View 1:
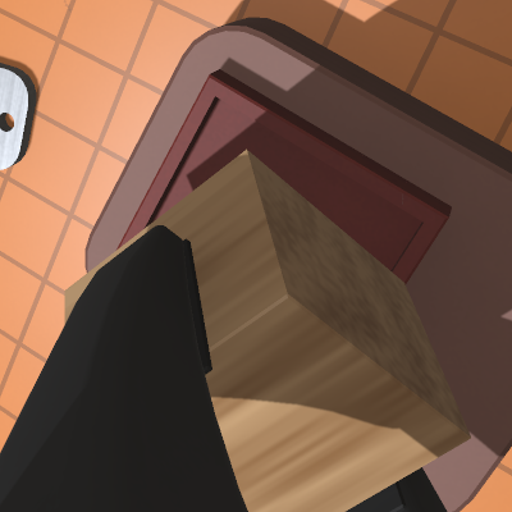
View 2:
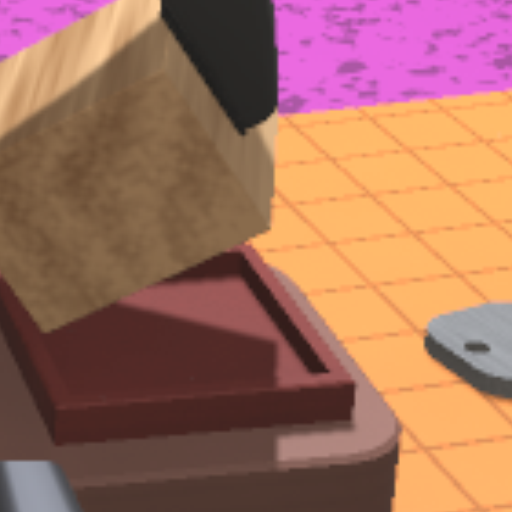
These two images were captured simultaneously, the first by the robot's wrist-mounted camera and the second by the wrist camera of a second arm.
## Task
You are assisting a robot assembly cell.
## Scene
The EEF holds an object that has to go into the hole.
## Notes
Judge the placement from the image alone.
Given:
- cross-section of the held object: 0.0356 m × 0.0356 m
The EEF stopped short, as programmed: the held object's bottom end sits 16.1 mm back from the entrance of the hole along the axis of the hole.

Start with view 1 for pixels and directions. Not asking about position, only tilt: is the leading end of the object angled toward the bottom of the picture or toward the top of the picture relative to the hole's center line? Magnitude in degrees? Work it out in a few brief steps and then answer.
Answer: Leading end at [234, 285]
20 mm back along its center line: [258, 397]
If it were straight, that would be at [191, 338]
The difference has a component of 57.6 px toward the bottom of the picture
At about 7.36 px/mm, that's 57.6 / 7.36 = 7.8 mm
Its rear end leans asin(7.8 / 20) = 23° that way, so its leading end points toward the top of the picture
So: up, 23°
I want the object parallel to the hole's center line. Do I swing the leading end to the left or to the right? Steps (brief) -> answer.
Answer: Leading end at [234, 285]
20 mm back along its center line: [258, 397]
If it were straight, that would be at [191, 338]
The difference has a component of 61.7 px to the right
At about 7.62 px/mm, that's 61.7 / 7.62 = 8.1 mm
Its rear end leans asin(8.1 / 20) = 24° that way, so its leading end points to the left
So: right
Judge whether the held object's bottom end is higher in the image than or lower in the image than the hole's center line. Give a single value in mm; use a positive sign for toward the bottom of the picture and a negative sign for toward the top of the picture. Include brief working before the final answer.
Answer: Leading end at [234, 285], hole at [260, 250]
Gap along the axis ≈ 16.1 mm
Pushed straight in, it lands at [261, 251]
Its miss has a component of 0.8 px toward the bottom of the picture
Scale that way ≈ 5.92 px/mm
Offset = 0.8 / 5.92 = 0.1 mm
So: 0.1
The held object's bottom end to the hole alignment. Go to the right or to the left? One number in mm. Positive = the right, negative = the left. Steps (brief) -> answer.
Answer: Leading end at [234, 285], hole at [260, 250]
Gap along the axis ≈ 16.1 mm
Pushed straight in, it lands at [261, 251]
Its miss has a component of 0.9 px to the right
Scale that way ≈ 6.1 px/mm
Offset = 0.9 / 6.1 = 0.1 mm
So: -0.1
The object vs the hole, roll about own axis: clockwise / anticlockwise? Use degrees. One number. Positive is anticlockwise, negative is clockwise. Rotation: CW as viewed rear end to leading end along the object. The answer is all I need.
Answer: -22
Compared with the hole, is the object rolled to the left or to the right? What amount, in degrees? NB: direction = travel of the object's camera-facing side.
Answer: right, 22°
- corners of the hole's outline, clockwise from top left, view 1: [215, 96], [423, 222], [306, 406], [119, 274]
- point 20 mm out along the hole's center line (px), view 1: [226, 293]
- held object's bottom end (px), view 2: [165, 220]
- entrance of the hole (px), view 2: [160, 318]
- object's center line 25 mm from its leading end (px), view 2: [71, 83]
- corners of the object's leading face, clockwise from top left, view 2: [73, 211], [279, 111], [272, 230], [45, 335]
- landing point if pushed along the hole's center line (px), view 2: [159, 318]
